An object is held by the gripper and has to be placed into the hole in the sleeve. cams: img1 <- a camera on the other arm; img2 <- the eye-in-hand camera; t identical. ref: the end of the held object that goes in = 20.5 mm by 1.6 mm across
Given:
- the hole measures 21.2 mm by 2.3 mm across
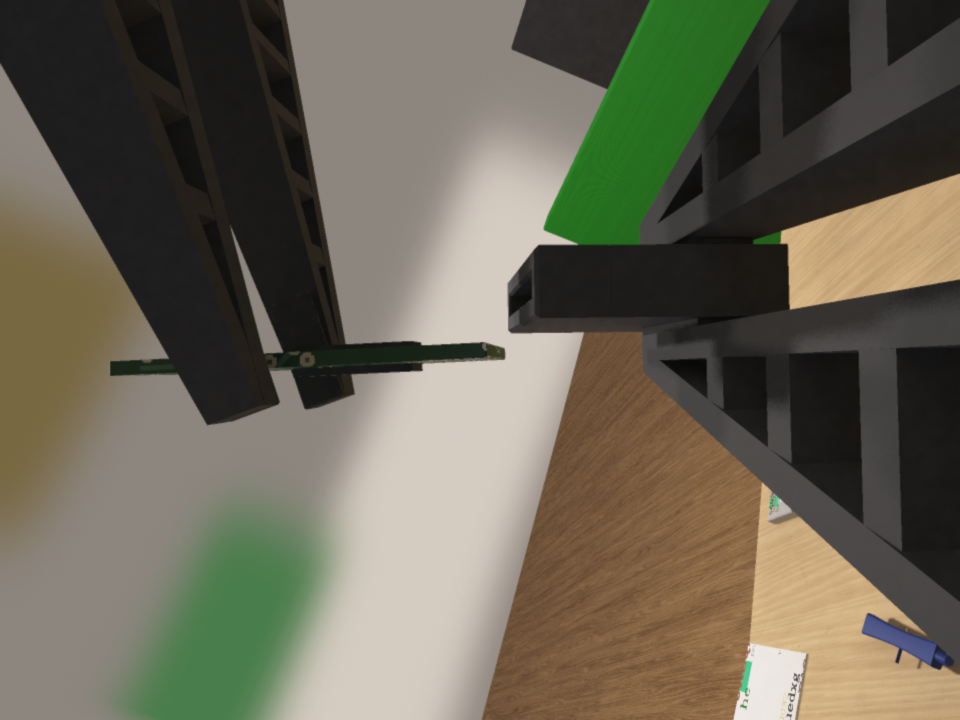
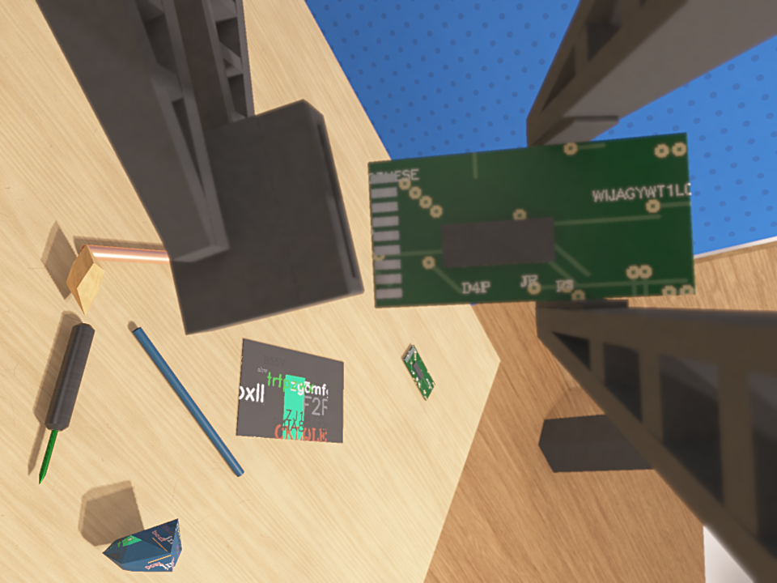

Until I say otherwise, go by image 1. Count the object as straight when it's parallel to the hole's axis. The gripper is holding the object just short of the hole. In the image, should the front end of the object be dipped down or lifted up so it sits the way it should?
down
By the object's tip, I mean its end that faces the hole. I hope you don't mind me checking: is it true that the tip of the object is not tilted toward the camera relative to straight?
No
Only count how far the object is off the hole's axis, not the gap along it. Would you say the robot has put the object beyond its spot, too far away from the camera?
Yes
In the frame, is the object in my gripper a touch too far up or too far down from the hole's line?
down
